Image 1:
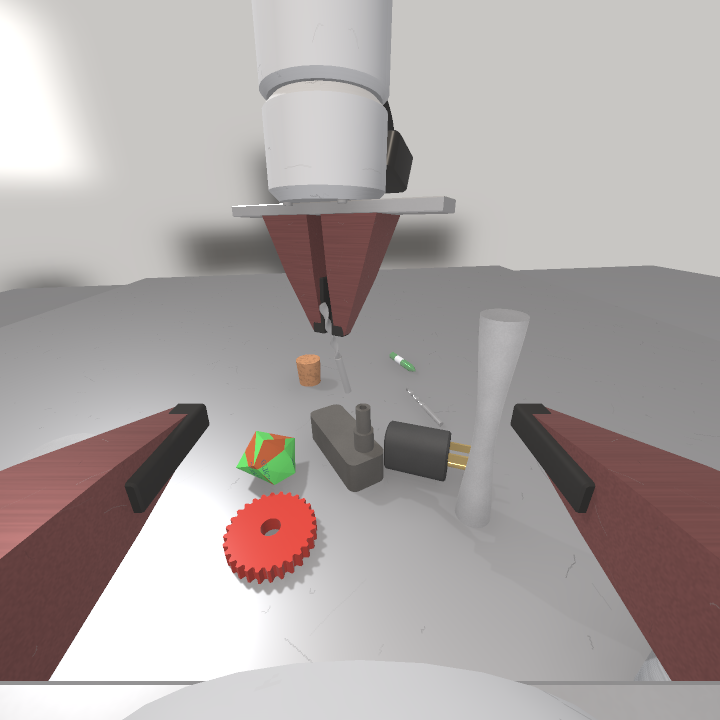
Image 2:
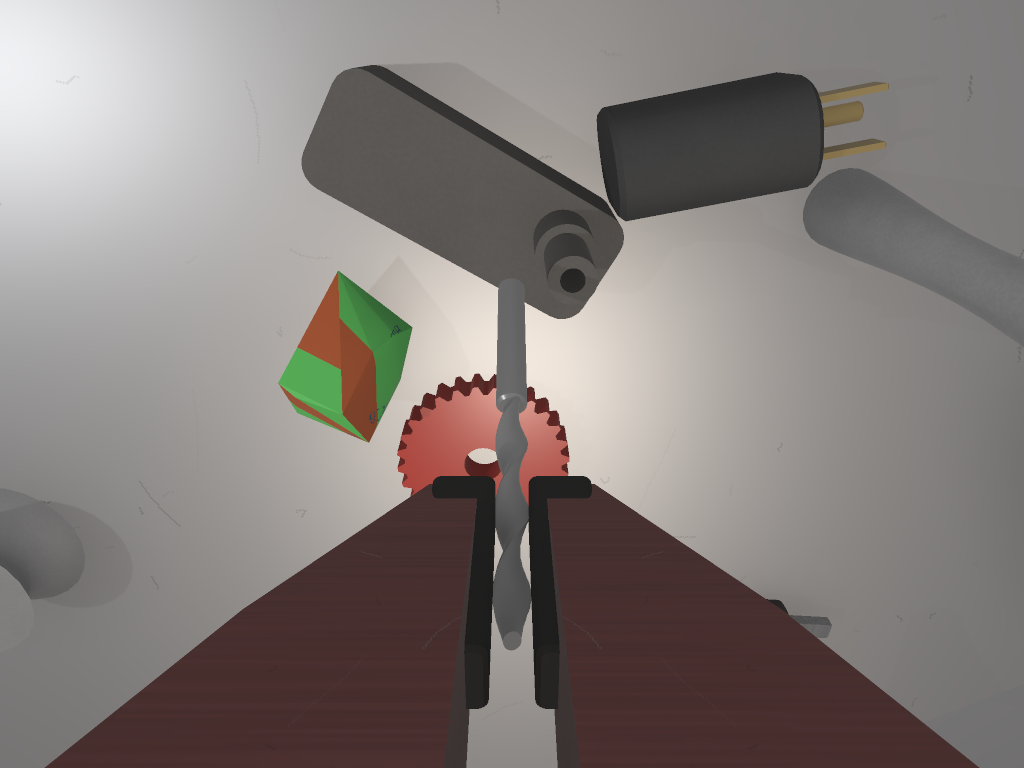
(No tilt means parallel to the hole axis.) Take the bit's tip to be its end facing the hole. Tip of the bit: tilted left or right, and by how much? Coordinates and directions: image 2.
Right by 2°
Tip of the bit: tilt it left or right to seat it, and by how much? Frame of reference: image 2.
Left by 2°
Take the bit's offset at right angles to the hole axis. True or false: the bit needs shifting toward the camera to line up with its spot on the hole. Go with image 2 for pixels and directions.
False
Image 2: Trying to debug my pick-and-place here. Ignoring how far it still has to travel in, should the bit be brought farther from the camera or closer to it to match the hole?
Farther
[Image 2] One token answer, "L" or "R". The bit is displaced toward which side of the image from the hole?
L
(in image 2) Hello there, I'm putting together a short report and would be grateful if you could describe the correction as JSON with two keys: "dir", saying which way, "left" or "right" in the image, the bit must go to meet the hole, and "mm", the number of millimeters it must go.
{"dir": "right", "mm": 12.4}
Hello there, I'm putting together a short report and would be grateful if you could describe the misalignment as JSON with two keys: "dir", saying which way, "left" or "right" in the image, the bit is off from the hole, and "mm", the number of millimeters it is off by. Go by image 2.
{"dir": "left", "mm": 12.4}
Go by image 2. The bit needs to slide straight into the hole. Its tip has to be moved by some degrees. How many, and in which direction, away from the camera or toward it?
18 degrees, away from the camera.
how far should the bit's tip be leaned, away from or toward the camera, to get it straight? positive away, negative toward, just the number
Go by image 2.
+18°
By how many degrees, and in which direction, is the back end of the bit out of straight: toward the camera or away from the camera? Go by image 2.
18°, away from the camera
